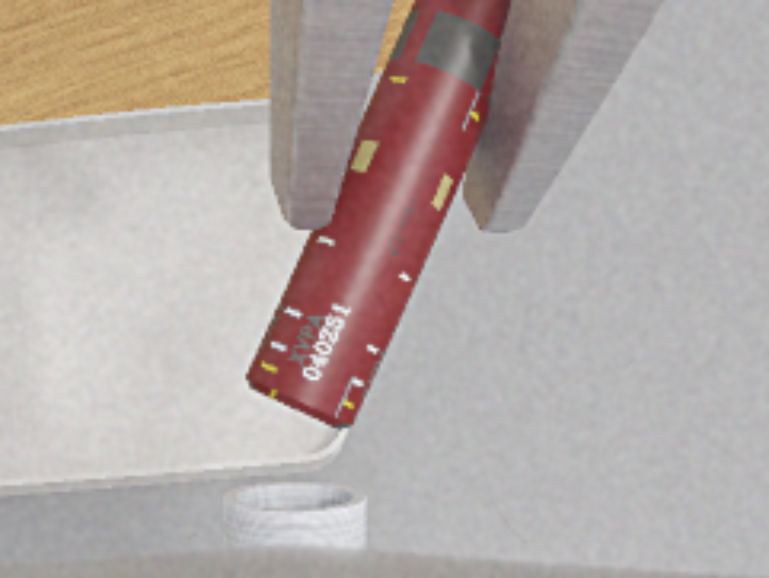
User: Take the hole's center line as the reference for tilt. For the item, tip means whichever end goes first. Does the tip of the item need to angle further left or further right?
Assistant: Further right
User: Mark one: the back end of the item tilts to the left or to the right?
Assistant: right
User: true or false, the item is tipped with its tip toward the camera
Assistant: true
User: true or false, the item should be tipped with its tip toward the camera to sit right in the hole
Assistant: false
